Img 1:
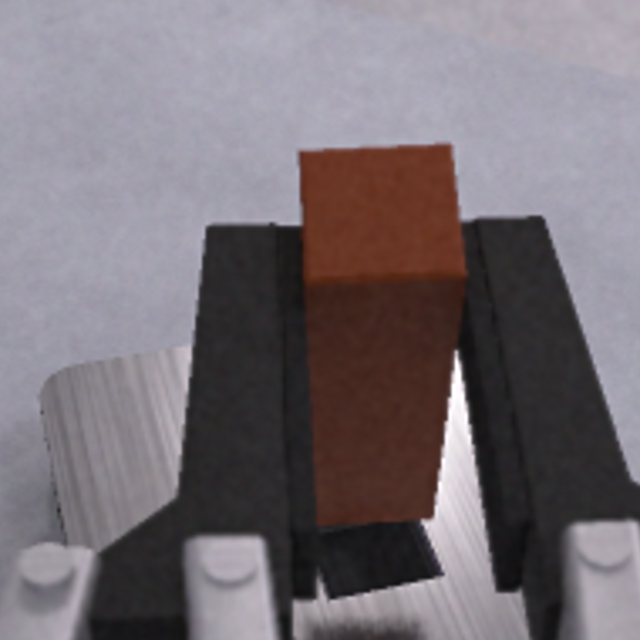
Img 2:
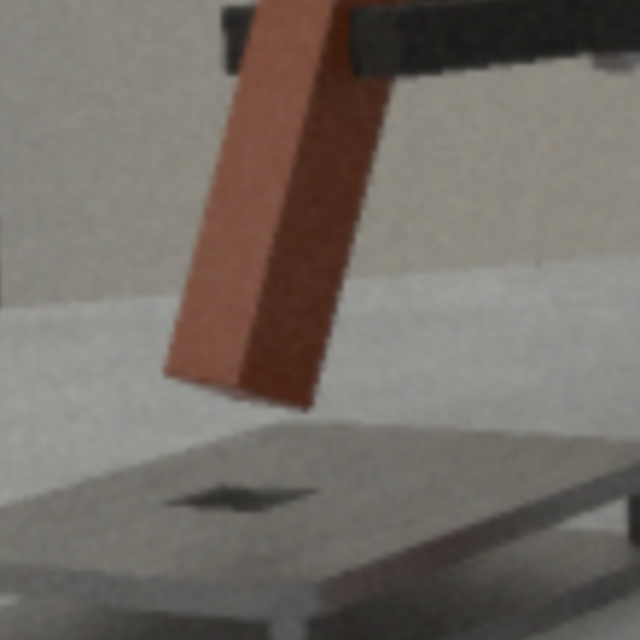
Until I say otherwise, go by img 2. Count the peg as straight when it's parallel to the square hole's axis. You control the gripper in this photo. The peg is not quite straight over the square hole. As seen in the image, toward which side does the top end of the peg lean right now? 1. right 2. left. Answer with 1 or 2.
1
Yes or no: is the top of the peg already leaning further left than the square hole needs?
no
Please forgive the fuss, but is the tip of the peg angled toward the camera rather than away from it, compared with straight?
Yes
